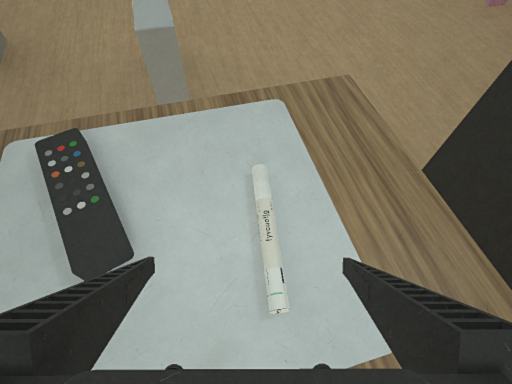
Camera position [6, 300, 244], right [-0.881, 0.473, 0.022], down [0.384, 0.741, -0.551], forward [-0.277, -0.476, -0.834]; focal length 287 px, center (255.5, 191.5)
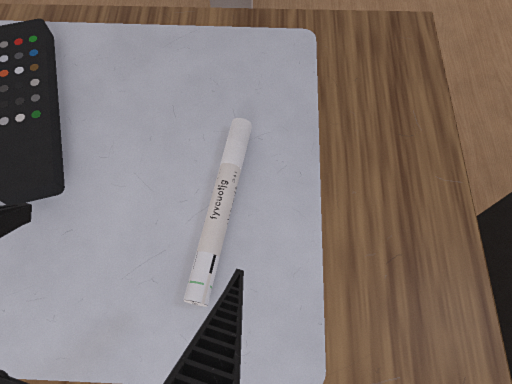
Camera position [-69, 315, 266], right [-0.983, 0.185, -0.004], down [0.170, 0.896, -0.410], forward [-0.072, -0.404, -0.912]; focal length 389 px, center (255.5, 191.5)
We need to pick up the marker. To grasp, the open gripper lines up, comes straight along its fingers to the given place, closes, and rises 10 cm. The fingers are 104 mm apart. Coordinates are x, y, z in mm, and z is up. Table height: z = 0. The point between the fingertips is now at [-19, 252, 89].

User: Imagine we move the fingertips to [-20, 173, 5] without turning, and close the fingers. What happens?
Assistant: A finger hits the marker on the way in.

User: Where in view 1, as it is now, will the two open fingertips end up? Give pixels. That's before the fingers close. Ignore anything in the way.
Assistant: [153, 221] and [265, 222]

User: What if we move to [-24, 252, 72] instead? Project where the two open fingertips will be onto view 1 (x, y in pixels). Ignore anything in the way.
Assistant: [169, 271] and [340, 271]

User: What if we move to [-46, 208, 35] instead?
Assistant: [188, 225] and [316, 225]
